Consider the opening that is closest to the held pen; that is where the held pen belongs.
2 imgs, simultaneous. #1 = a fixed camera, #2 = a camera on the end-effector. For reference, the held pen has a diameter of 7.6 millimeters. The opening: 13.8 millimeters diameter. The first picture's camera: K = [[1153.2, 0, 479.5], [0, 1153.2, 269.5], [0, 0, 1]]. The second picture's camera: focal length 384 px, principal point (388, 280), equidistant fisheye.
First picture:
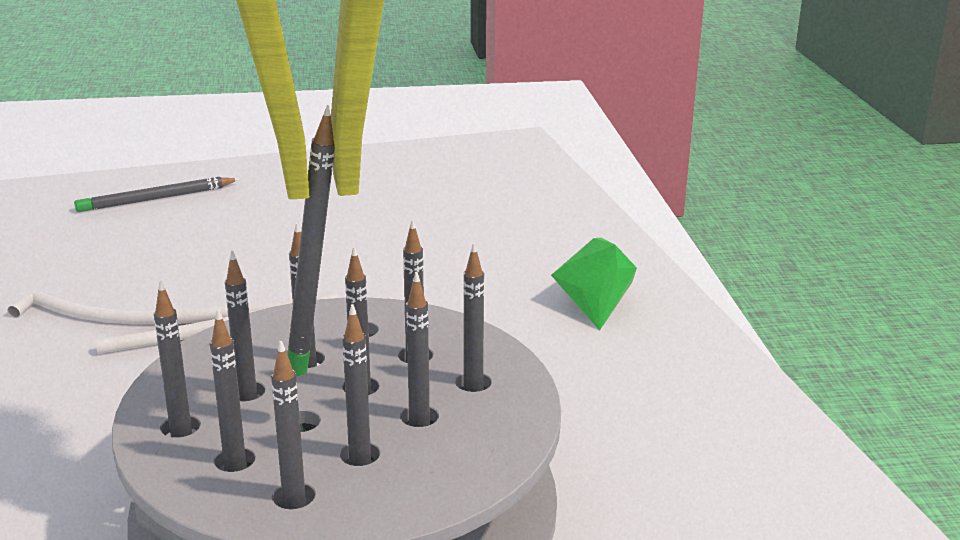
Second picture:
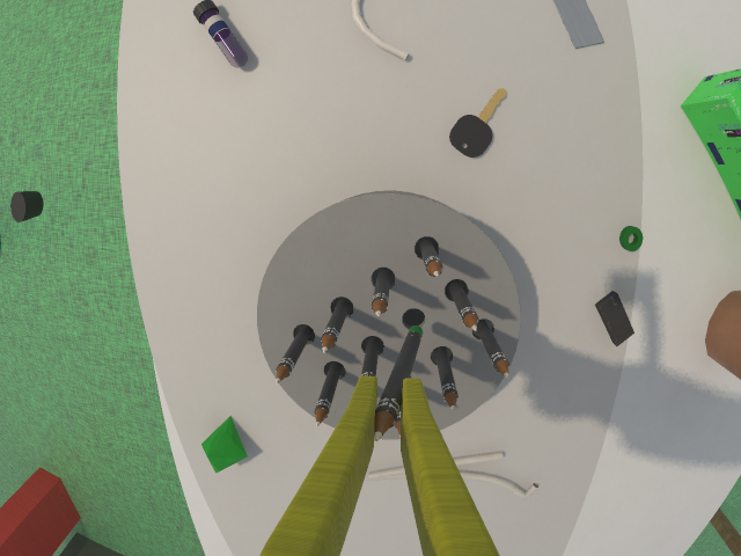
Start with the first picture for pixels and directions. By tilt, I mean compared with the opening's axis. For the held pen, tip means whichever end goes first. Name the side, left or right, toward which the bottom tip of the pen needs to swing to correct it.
right
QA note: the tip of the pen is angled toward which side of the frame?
Left
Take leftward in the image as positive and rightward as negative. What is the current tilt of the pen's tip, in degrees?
9°
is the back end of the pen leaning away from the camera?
no
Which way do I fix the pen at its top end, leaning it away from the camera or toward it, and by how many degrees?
Away from the camera, 3°
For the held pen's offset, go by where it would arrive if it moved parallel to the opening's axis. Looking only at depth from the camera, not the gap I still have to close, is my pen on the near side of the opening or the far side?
It's on the near side.
